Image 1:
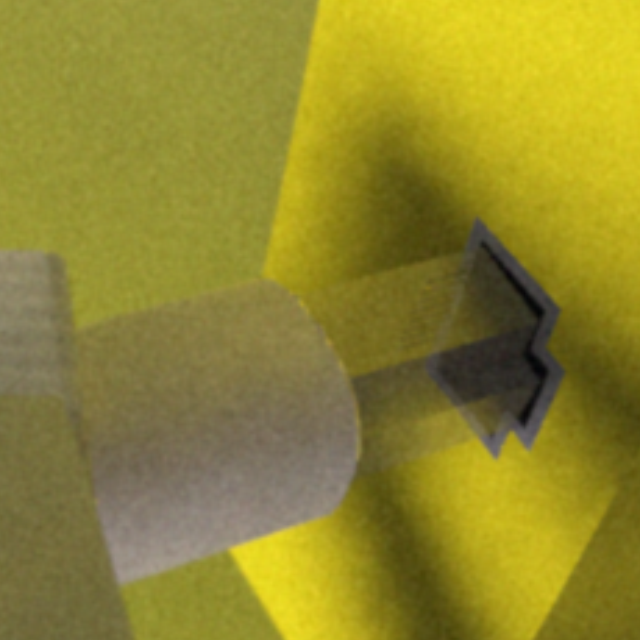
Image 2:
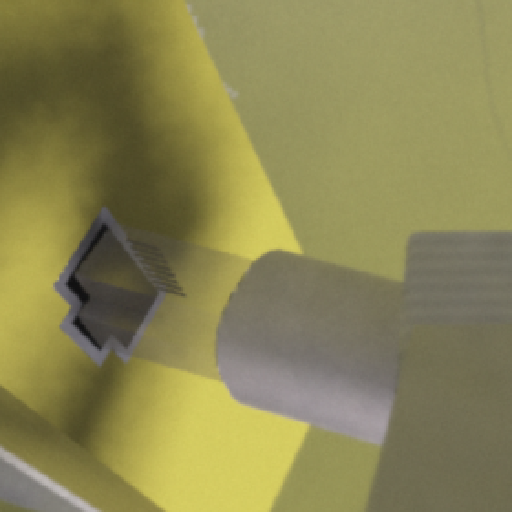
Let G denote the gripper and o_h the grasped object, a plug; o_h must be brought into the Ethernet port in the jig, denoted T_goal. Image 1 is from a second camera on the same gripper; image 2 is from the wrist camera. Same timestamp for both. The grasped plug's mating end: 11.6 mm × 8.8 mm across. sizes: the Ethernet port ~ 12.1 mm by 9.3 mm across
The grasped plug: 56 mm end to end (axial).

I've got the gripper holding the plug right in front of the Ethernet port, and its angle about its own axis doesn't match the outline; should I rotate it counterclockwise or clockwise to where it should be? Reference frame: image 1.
Rotate it 6.5° counterclockwise.
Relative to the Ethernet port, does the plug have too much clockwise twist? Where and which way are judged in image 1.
Yes.
